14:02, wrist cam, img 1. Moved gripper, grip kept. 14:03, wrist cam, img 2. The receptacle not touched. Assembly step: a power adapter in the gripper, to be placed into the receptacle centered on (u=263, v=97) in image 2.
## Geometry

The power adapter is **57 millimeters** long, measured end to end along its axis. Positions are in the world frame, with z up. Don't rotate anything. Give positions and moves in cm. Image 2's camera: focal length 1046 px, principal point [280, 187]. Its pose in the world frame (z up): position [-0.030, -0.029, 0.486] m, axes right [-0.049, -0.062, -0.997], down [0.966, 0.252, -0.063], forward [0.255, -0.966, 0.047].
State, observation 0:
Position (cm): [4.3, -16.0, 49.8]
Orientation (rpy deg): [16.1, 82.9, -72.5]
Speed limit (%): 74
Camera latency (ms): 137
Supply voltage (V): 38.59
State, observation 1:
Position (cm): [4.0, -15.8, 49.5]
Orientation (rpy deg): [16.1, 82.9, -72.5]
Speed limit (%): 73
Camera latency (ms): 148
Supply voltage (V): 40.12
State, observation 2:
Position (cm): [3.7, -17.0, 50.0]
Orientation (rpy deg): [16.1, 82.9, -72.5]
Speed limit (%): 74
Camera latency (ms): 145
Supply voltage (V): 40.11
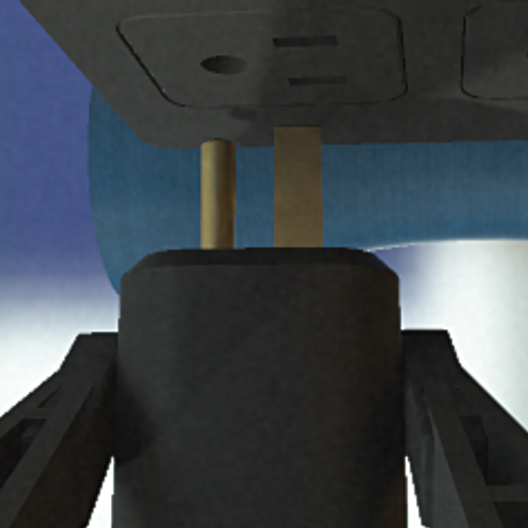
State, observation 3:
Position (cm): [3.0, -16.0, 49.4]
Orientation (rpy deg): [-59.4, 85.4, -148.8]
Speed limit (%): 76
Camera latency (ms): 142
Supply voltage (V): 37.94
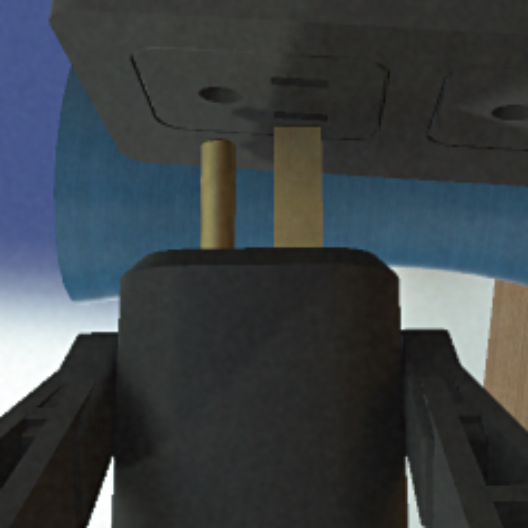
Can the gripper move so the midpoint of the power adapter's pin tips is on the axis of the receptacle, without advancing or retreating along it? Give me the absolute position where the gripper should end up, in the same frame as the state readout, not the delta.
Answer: [2.8, -15.7, 49.4]
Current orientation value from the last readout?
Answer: [-59.4, 85.4, -148.8]
